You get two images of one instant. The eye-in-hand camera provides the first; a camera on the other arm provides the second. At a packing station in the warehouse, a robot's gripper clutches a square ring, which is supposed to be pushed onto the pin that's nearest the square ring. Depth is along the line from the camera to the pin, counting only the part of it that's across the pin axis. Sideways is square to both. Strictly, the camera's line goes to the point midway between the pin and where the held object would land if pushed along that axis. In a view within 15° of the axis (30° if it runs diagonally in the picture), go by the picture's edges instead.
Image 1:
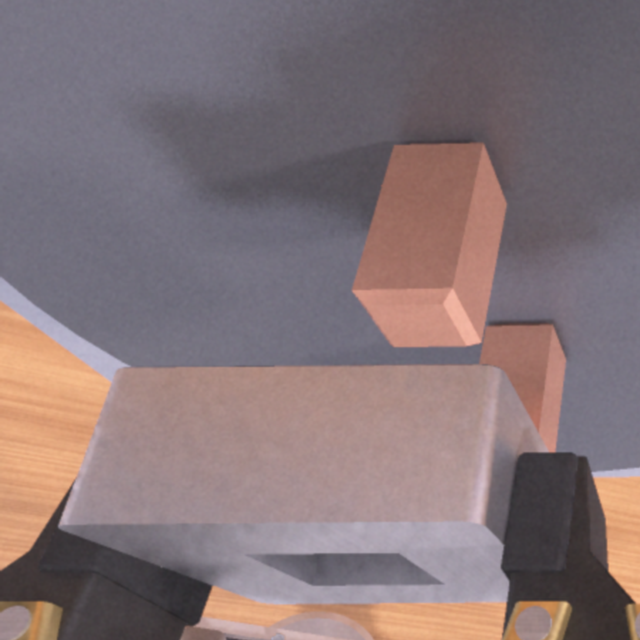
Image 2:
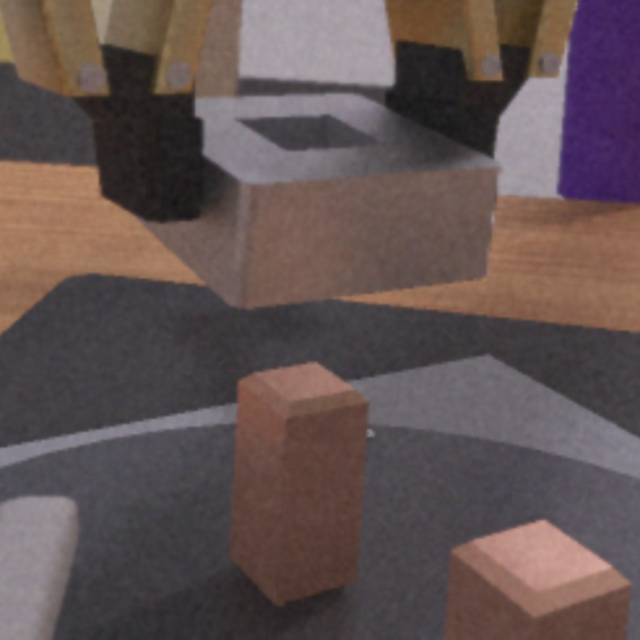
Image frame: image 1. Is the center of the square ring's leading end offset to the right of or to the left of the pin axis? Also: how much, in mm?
2.0 mm left
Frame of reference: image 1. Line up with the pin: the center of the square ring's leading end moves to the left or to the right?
Right
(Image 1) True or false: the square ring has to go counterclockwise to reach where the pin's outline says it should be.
True.
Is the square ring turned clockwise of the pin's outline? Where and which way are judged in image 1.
Yes.
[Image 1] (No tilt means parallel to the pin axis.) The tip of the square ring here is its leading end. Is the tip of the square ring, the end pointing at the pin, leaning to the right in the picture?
No
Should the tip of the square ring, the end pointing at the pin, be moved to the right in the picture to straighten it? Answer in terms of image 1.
Yes
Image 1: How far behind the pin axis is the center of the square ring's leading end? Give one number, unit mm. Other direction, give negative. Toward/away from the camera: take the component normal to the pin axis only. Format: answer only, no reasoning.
-6.1
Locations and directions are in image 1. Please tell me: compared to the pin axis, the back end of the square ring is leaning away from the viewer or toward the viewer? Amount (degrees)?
4° away
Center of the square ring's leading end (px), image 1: (378, 436)
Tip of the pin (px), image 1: (417, 326)
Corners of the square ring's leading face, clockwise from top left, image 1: (107, 365), (501, 362), (568, 485), (292, 487)
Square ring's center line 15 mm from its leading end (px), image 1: (360, 526)
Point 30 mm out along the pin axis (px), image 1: (382, 475)
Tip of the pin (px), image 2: (303, 381)
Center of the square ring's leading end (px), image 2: (298, 240)
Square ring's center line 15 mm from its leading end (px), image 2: (306, 166)
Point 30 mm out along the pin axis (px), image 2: (312, 228)
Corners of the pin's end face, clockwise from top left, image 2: (253, 373), (315, 362), (355, 389), (290, 401)
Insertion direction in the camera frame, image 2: [-0.06, 0.99, 0.12]
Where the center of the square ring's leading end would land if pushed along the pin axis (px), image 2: (290, 368)
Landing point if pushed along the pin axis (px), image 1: (410, 307)
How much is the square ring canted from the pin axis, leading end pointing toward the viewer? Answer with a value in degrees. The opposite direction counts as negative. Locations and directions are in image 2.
-4
